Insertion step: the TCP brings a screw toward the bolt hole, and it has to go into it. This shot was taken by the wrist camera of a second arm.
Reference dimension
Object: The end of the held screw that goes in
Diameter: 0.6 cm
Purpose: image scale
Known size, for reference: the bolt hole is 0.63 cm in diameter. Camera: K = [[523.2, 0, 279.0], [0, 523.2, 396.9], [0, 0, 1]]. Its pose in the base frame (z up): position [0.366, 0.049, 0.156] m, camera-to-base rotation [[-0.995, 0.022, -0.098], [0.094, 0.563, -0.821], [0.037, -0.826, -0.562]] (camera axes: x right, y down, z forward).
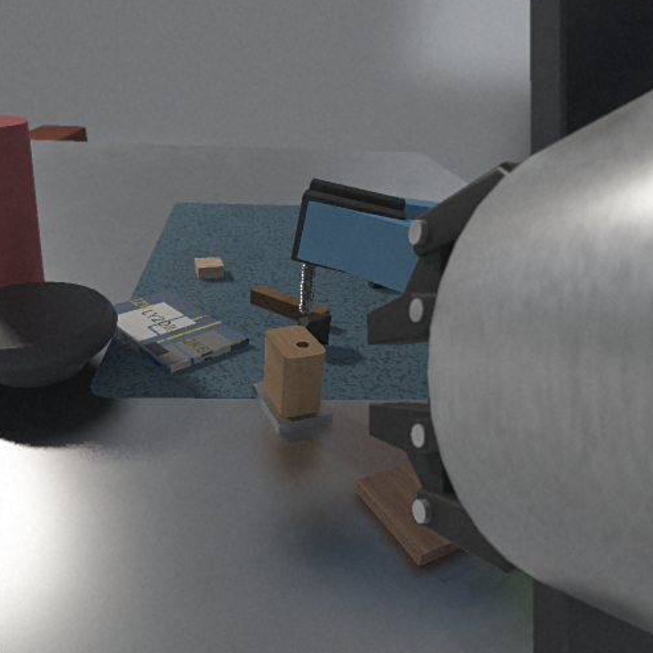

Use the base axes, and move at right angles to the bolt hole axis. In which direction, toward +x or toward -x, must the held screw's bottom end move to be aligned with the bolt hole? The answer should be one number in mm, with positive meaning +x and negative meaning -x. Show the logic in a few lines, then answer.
Move to the right ≈ -0.4 mm, along [-0.99, 0.17, 0.00]
Move away from the viewer ≈ 2.9 mm, along [-0.17, -0.99, 0.00]
x: -0.4 × -0.99 + 2.9 × -0.17 = -0.1 mm
Answer: -0.1

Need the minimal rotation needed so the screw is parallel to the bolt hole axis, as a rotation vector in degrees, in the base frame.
[0, 0, 0]

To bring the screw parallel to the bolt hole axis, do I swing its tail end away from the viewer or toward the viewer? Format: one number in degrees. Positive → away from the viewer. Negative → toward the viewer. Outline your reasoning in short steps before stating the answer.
Tip at (306, 310)
20 mm back along its center line: (309, 267)
If it were straight, that would be at (309, 267)
The difference has a component of 0.1 px toward the viewer
At about 0.83 px/mm, that's 0.1 / 0.83 = 0.1 mm
Its tail end leans asin(0.1 / 20) = 0° that way
Answer: 0

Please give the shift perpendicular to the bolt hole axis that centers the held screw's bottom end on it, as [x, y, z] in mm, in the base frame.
[-0.1, -2.9, 0.0]

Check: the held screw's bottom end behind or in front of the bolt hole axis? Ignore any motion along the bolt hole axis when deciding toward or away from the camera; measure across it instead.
In front

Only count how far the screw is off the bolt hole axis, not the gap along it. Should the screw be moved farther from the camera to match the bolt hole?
Yes
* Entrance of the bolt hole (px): (302, 344)
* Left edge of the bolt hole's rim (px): (296, 344)
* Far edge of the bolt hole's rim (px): (303, 341)
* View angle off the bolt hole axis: 62 degrees
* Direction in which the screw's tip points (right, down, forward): [-0.04, 0.82, 0.57]
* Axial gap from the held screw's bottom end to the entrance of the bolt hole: 18.7 mm
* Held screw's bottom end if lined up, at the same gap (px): (305, 308)
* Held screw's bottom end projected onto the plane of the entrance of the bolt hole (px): (303, 347)
